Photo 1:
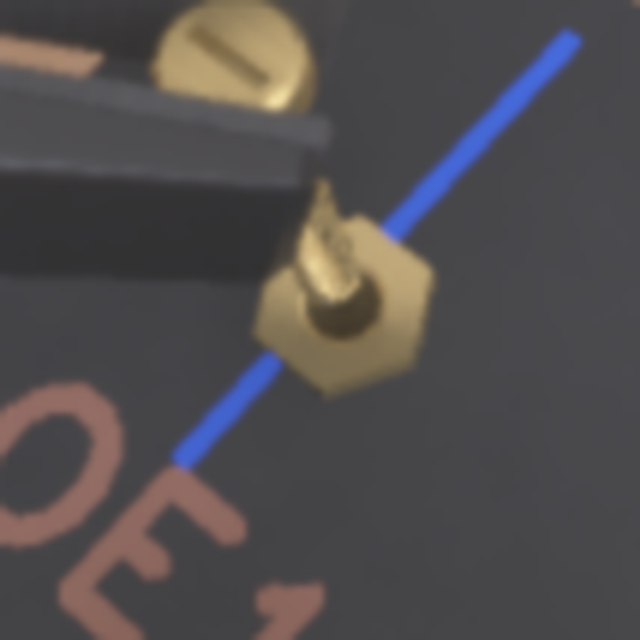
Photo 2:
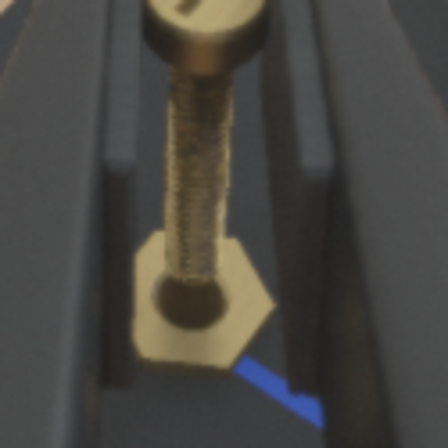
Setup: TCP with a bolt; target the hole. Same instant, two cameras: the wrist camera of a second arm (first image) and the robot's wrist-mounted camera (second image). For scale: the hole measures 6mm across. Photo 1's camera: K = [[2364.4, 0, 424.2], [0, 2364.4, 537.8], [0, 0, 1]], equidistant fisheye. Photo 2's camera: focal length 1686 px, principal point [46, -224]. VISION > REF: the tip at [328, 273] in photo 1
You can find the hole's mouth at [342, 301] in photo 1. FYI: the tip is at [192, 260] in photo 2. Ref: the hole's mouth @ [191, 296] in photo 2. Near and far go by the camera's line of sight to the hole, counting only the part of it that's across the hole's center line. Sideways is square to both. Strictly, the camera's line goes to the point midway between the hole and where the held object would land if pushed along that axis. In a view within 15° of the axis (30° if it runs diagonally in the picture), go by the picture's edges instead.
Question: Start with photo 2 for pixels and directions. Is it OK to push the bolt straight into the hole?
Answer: Yes. It's lined up and straight, so push it straight in.
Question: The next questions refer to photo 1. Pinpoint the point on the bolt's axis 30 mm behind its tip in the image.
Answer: [242, 90]
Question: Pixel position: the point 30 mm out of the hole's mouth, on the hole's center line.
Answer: [260, 129]
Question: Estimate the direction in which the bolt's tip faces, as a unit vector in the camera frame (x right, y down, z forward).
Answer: [0.14, 0.28, 0.95]
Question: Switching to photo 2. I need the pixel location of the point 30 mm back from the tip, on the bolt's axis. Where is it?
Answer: [203, 27]
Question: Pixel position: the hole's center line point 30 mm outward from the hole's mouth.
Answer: [201, 76]
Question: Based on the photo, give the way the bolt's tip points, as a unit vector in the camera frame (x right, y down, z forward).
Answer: [0.03, 0.75, 0.66]
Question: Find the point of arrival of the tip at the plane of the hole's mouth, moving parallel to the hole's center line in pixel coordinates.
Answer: [191, 296]
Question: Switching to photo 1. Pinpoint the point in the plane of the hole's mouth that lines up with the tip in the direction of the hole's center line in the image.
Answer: [342, 301]
